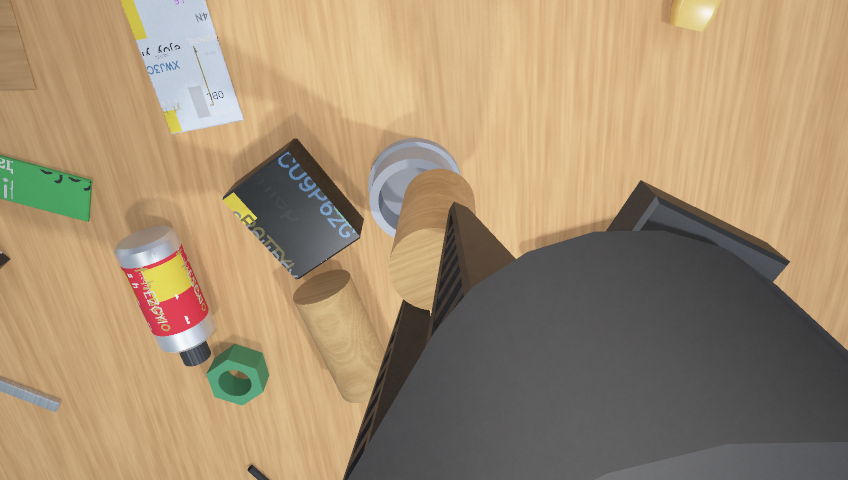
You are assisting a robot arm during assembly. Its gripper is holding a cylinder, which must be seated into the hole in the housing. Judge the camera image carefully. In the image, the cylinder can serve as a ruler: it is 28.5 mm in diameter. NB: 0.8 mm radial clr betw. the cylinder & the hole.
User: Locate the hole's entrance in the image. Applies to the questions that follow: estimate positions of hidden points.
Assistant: (414, 202)

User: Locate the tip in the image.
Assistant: (439, 202)

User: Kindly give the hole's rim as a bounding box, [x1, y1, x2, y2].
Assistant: [378, 167, 450, 234]

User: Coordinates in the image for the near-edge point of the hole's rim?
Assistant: (413, 167)

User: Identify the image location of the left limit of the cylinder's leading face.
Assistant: (403, 202)

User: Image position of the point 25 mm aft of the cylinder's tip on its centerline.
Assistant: (437, 227)

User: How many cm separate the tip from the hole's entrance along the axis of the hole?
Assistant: 0.91 cm

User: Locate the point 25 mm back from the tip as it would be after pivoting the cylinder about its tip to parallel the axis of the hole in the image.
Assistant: (440, 228)

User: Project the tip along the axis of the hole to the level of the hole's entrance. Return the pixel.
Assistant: (438, 194)

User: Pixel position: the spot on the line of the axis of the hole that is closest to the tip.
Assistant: (414, 210)

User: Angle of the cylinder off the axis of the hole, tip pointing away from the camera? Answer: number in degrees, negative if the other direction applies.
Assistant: +1.5

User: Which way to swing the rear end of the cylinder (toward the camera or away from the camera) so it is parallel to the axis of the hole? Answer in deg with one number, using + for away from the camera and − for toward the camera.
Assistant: +1.5

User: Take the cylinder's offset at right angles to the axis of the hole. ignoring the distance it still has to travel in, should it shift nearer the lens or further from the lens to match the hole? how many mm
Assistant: further from the lens, 3.2 mm

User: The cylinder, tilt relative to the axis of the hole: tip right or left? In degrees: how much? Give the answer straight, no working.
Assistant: 2.8° right

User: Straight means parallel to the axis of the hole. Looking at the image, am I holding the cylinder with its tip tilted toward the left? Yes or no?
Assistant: No
